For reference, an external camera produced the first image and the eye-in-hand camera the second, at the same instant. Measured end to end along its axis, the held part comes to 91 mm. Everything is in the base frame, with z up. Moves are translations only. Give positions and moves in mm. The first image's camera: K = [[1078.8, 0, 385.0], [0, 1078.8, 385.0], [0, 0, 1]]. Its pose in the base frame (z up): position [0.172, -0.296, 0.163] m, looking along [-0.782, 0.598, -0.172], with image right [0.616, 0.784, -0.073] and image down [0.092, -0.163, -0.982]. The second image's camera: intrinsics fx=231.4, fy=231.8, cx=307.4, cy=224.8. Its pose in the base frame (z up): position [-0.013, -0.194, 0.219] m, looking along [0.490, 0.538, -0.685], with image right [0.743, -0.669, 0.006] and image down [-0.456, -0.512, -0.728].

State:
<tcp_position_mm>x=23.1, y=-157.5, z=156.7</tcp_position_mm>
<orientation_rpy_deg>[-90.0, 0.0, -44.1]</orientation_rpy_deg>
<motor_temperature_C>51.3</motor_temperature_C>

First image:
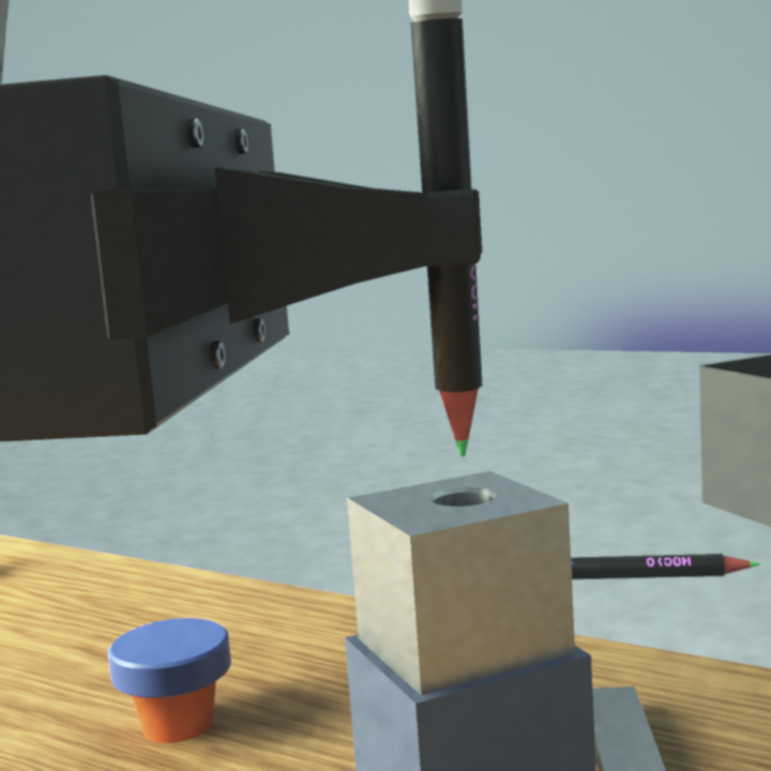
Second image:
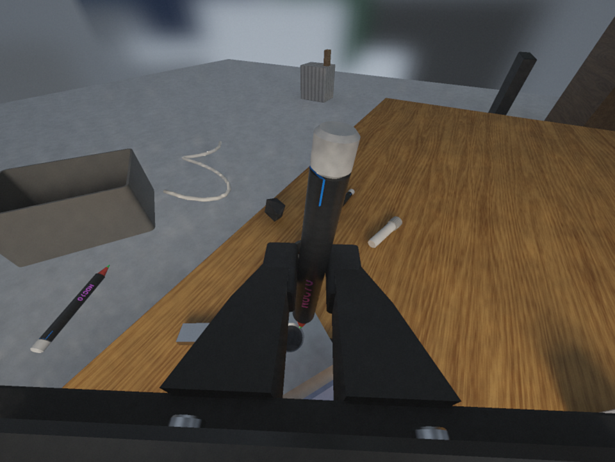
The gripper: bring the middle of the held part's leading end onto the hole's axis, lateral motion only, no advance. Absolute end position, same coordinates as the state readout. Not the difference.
x=18.8, y=-154.3, z=156.7
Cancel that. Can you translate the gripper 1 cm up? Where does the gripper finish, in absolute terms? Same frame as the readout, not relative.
x=23.1, y=-157.5, z=166.7
